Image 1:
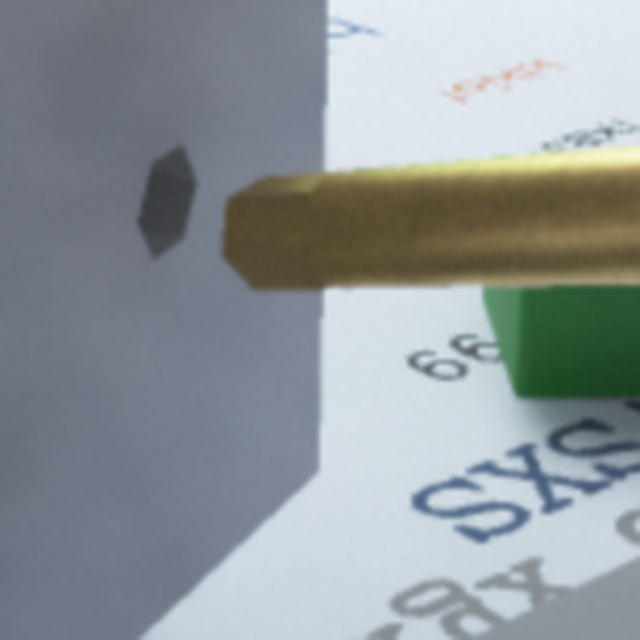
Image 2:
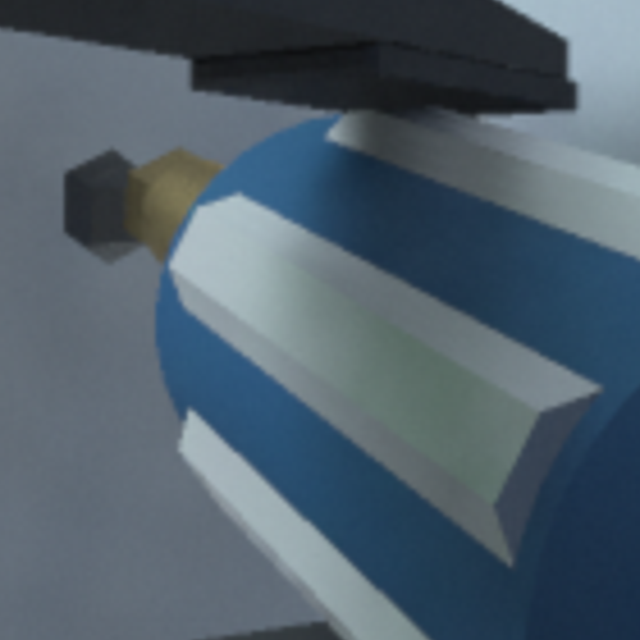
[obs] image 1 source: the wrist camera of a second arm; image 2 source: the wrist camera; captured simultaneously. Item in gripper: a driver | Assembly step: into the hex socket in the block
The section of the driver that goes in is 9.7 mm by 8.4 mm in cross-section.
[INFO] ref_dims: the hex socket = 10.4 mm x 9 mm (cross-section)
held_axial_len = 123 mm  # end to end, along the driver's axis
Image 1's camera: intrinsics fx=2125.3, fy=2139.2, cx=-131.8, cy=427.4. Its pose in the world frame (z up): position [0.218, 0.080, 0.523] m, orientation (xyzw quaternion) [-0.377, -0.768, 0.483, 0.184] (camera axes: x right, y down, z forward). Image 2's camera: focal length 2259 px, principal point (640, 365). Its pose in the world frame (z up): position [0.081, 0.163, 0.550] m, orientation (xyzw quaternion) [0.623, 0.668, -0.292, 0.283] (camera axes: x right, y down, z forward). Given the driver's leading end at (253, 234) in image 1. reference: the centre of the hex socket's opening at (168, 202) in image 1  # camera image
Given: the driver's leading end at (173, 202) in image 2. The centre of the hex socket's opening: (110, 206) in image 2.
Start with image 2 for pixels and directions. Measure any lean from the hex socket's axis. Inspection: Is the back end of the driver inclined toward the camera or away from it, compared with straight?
The back end is inclined 19.4° toward the camera.
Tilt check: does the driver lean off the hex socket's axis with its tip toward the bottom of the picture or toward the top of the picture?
Up
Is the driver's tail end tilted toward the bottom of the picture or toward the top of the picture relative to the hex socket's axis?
Down
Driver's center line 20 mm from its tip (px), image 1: (442, 224)
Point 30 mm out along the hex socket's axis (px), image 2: (300, 186)
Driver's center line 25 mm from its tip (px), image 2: (244, 246)
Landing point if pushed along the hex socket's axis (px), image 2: (125, 207)
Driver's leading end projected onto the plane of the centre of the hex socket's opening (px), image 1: (168, 217)
